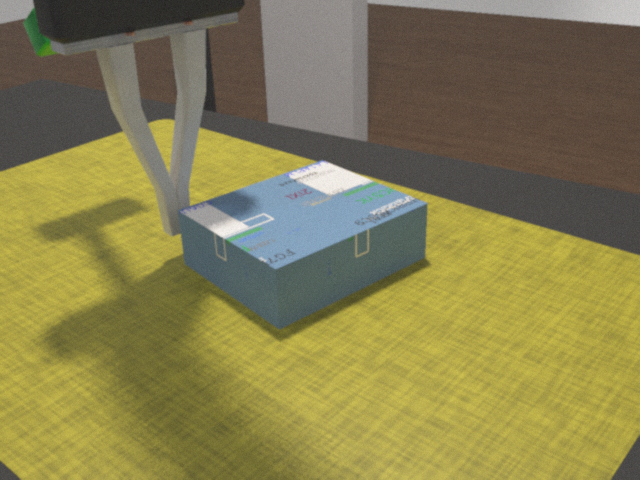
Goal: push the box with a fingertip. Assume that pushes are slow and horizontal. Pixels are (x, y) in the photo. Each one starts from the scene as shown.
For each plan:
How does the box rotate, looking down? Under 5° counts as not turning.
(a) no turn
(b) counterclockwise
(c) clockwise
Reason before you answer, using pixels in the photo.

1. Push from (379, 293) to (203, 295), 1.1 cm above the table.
Center of mass: (303, 234)
Looking along the push, its line passes 5.5 cm left of the center of mass.
Pushing on the left turns it clockwise.
Answer: c

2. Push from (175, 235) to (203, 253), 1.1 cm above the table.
Center of mass: (303, 234)
Looking along the push, its line passes 5.0 cm right of the center of mass.
Pushing on the right turns it counterclockwise.
Answer: b
